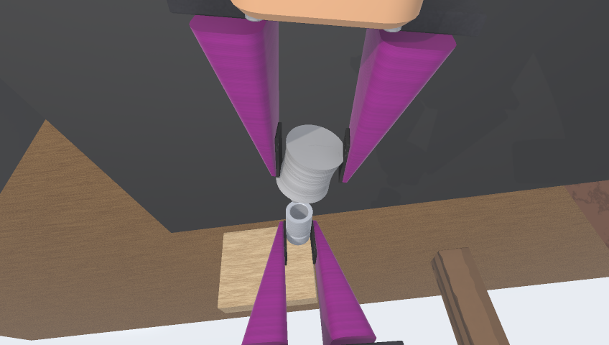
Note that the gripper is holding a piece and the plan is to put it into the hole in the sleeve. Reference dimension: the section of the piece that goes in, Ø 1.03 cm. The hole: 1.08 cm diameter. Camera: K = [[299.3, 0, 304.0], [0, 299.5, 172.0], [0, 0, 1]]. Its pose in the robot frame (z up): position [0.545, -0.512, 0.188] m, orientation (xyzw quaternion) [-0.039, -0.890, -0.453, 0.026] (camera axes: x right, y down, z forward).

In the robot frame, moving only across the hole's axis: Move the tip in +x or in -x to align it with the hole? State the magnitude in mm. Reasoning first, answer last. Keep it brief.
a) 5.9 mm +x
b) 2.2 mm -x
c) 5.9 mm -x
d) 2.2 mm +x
Move right ≈ 2.2 mm, along [-0.99, 0.09, 0.11]
Move away from the camera ≈ 0.1 mm, along [-0.10, 0.09, -0.99]
x: 2.2 × -0.99 + 0.1 × -0.1 = -2.2 mm
=> b
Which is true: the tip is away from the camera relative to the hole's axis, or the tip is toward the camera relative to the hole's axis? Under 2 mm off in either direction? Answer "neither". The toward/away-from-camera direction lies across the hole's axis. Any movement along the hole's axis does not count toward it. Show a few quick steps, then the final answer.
Tip at [295, 198], hole at [299, 211]
Gap along the axis ≈ 12.8 mm
Pushed straight in, it lands at [295, 211]
Its miss has a component of 0.2 px toward the camera
Scale that way ≈ 1.44 px/mm
Offset = 0.2 / 1.44 = 0.1 mm
=> neither
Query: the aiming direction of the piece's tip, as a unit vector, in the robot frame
[0.29, 0.96, 0.04]
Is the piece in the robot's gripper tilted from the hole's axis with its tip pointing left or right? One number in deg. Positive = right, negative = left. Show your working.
Tip at [295, 198]
30 mm back along its center line: [309, 163]
If it were straight, that would be at [297, 161]
The difference has a component of 12.2 px right
At about 2.09 px/mm, that's 12.2 / 2.09 = 5.8 mm
Its tail end leans asin(5.8 / 30) = 11° that way, so its tip points left
=> -11
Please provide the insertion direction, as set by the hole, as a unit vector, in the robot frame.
[0.10, 0.99, 0.08]
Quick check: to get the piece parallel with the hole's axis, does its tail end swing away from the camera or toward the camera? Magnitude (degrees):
Away, 1 deg
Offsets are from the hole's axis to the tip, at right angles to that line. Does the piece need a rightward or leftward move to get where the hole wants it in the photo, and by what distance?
Rightward, 2.2 mm
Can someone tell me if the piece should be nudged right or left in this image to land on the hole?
It should be nudged right.
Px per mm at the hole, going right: 1.7
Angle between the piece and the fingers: 11 deg
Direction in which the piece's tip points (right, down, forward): [-0.24, 0.62, 0.75]
